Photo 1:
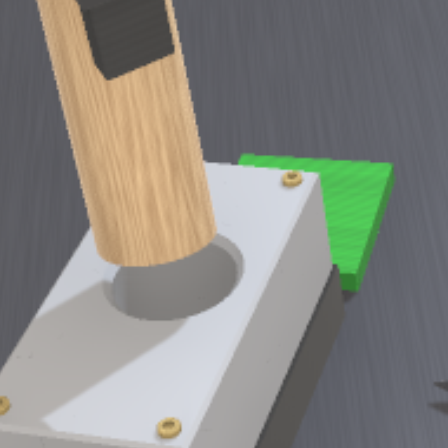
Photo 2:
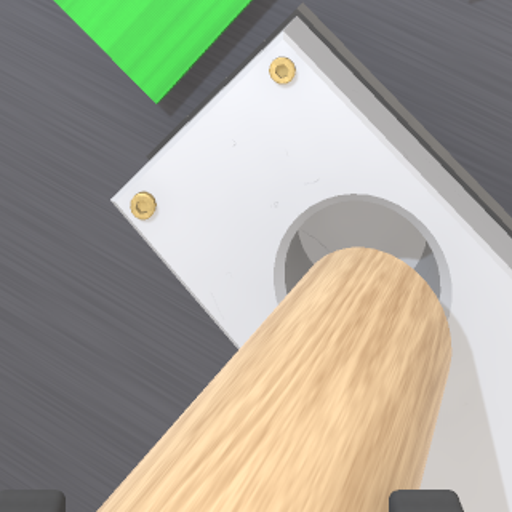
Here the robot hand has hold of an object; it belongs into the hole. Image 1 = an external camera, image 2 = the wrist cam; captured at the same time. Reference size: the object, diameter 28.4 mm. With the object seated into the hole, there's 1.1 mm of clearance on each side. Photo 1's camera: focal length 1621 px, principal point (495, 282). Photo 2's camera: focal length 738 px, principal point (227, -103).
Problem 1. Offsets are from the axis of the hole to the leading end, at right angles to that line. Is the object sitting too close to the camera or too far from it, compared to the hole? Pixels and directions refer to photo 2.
Too far

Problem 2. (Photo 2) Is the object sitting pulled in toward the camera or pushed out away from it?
Pushed out away from the camera, 2.4 mm.

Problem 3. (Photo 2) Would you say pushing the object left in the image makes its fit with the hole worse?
No

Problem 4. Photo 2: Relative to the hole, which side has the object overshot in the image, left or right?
Right

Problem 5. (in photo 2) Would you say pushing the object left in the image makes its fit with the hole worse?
No

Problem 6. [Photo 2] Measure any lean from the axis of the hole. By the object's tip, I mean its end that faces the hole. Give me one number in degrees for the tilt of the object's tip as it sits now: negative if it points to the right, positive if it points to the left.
-13°

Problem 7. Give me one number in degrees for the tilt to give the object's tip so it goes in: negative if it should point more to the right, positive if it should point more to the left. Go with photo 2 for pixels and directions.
+13°

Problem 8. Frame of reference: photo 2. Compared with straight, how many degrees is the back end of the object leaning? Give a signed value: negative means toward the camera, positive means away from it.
-4°

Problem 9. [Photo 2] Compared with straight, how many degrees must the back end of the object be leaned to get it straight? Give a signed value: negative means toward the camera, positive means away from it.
+4°

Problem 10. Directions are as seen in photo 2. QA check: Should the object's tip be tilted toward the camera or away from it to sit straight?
The tip should be tilted 4° toward the camera.
